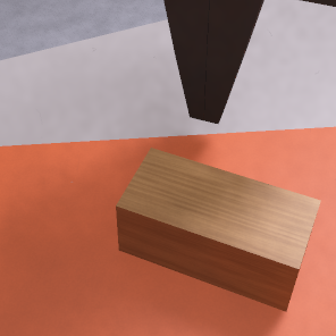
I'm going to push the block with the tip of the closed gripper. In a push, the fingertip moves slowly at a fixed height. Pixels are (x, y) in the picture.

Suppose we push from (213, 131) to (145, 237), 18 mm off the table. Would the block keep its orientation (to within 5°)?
No.

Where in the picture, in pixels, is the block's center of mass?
(215, 226)

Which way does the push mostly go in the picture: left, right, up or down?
down
